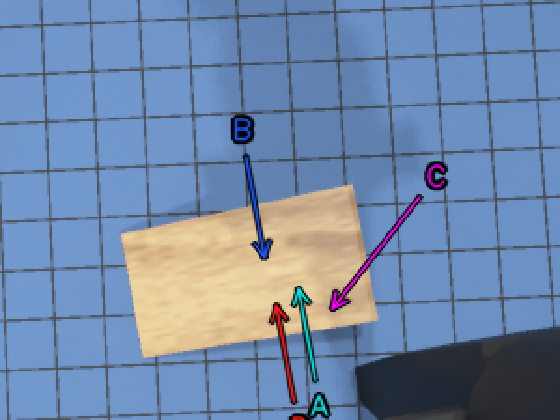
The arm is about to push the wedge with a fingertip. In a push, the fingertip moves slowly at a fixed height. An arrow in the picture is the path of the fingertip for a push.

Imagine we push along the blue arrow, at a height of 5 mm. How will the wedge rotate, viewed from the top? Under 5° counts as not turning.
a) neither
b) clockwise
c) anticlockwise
a
